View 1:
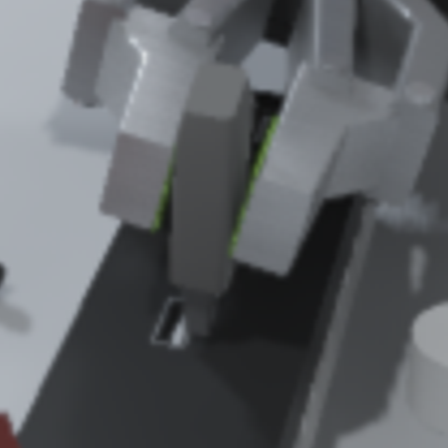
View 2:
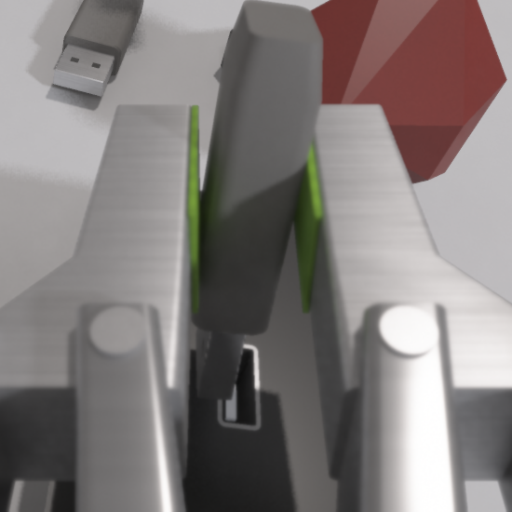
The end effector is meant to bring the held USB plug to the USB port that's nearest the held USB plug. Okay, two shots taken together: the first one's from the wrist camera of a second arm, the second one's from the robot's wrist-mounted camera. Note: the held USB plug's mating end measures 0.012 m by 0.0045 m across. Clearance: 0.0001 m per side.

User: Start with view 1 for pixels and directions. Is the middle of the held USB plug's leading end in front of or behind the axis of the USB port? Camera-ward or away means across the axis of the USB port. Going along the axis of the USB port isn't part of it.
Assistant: In front
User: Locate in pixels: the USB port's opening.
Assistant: (177, 321)
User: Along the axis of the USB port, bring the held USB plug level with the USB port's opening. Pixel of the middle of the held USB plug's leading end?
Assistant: (203, 324)
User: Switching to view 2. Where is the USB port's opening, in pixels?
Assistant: (238, 384)
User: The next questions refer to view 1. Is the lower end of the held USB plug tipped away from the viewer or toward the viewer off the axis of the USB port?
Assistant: Away
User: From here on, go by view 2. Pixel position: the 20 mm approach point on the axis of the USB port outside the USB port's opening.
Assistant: (278, 294)
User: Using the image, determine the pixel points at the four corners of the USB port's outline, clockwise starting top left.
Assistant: (222, 344), (253, 349), (256, 426), (222, 422)
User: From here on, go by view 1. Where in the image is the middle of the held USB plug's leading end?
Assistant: (203, 307)
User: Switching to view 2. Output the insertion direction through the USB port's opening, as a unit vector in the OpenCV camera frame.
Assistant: [-0.23, 0.73, 0.64]
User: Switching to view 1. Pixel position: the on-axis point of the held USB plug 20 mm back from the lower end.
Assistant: (208, 224)
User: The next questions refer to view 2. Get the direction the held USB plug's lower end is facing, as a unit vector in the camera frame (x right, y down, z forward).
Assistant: [-0.15, 0.87, 0.48]
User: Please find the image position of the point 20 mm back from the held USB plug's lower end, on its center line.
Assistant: (236, 245)
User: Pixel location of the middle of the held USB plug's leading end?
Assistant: (212, 366)
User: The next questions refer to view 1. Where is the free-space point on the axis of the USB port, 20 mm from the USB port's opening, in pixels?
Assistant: (177, 221)
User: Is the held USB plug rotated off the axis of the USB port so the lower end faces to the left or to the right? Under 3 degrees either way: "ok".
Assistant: ok
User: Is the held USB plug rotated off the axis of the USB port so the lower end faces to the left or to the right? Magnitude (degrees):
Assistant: 1 degree left
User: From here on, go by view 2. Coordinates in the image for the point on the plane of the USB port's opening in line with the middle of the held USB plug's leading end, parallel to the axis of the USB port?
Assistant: (207, 381)
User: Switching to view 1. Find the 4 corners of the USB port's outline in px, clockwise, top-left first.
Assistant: (172, 298), (199, 302), (182, 345), (154, 341)
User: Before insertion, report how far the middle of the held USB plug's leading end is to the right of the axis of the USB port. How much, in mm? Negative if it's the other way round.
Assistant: 4
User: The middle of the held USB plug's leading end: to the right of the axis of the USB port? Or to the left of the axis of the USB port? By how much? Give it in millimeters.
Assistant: 4 mm right
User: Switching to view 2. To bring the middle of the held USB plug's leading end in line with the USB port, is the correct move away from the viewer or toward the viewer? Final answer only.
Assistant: Away
